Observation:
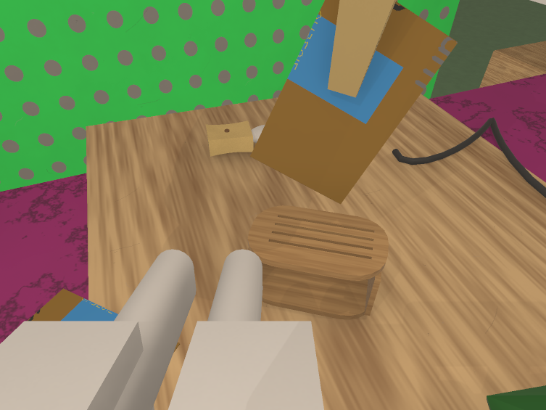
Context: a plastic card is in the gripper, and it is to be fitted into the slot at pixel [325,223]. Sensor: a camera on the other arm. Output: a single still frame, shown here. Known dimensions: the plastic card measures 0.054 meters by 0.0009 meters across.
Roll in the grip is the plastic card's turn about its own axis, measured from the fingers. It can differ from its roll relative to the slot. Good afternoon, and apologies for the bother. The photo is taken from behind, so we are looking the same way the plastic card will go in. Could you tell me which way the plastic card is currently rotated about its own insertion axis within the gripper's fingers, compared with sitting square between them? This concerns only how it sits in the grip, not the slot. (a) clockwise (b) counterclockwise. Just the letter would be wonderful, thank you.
b
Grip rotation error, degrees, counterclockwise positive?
+10°
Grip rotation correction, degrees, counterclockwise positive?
-10°
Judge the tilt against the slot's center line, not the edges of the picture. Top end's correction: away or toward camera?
toward
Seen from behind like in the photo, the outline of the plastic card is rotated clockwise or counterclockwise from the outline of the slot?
counterclockwise
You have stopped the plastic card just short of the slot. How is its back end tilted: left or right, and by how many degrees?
Right, 25°
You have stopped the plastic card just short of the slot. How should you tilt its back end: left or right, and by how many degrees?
Left, 25°
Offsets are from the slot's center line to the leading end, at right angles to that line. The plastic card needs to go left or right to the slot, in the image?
Right
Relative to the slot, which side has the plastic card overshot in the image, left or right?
Left
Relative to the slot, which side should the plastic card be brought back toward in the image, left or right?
Right
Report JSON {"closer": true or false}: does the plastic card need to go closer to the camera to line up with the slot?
{"closer": true}
